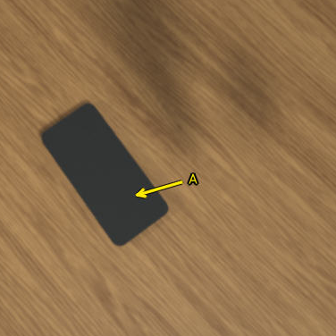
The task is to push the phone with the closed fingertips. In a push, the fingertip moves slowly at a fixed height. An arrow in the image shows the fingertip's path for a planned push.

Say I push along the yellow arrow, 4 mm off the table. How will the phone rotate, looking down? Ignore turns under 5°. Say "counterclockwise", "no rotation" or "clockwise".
clockwise
